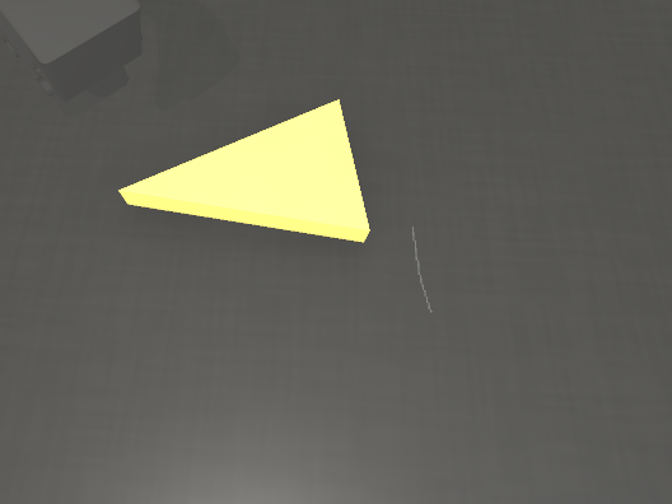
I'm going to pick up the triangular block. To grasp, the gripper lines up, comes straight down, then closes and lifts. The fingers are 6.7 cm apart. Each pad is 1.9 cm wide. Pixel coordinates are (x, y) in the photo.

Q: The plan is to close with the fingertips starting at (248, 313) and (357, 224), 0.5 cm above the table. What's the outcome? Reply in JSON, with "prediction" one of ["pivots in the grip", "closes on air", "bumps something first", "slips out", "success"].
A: {"prediction": "bumps something first"}
